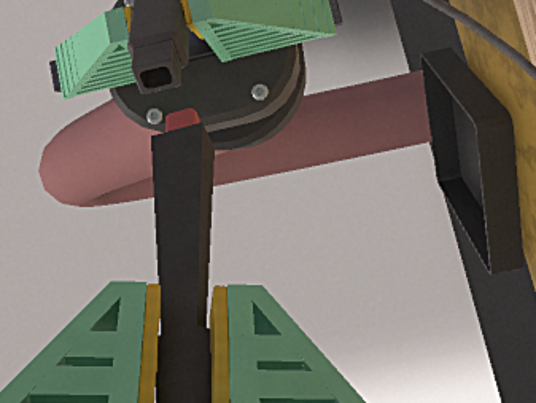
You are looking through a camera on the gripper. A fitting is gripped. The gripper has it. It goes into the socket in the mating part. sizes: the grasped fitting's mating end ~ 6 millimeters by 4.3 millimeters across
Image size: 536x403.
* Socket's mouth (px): (156, 77)
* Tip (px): (183, 118)
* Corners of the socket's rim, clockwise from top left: (137, 72), (167, 65), (174, 83), (145, 90)
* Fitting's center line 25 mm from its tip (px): (183, 220)
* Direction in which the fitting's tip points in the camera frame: [-0.05, -0.59, 0.81]

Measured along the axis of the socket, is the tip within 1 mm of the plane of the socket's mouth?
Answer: No
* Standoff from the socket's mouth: 15.8 mm
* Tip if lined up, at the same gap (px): (152, 125)
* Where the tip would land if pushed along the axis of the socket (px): (183, 71)

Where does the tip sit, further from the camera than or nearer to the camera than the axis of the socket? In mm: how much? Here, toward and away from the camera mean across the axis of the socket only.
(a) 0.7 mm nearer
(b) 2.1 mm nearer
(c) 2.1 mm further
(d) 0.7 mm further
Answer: b

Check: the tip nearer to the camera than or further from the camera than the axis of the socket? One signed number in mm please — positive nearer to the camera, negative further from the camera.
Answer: 2.1

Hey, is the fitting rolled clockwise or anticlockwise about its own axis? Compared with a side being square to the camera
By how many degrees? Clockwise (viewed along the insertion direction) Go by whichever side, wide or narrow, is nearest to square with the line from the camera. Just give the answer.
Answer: 19° anticlockwise

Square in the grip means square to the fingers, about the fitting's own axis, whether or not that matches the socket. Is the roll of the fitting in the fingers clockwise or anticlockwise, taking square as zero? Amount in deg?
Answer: 22° anticlockwise

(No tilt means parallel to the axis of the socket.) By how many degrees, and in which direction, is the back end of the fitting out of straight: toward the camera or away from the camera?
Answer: 2°, away from the camera

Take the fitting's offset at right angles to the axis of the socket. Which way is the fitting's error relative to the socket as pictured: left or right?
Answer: Right

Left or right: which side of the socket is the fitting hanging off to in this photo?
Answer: right
